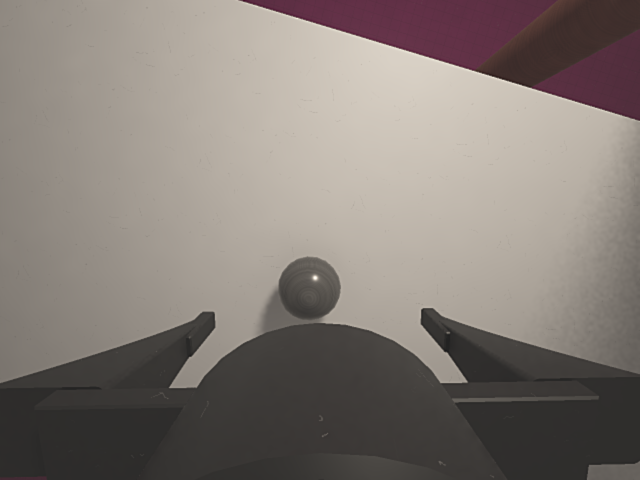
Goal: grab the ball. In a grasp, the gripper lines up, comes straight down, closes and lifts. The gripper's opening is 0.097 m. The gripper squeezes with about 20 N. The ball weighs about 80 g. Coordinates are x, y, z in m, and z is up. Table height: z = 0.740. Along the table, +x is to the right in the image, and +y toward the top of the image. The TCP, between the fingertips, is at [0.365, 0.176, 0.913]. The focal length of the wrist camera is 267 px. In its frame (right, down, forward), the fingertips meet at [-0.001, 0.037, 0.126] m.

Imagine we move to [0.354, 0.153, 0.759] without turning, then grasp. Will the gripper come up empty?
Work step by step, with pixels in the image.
Open fingertips: [260, 276] and [352, 275]
Their height above the table: 0.019 m
Way in: clear.
The fingers overlap it by 0.044 m from their tips.
Width at the pads: 0.061 m
Once gripped, the pads press on it about 10° from head-on.
Weight: about 80 g
Center of mass: [309, 287], 0.009 m horizontally from the middle of where it's gripped
The pads can hold that.
Answer: No.

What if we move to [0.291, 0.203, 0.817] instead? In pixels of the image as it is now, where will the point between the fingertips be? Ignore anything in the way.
[226, 236]

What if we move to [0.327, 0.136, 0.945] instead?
[217, 455]

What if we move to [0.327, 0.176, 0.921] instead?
[231, 326]

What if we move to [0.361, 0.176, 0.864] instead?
[311, 285]

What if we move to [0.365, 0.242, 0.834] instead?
[317, 186]

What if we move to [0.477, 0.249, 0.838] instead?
[472, 177]

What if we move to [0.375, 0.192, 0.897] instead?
[336, 276]

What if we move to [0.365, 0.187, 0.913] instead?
[318, 296]
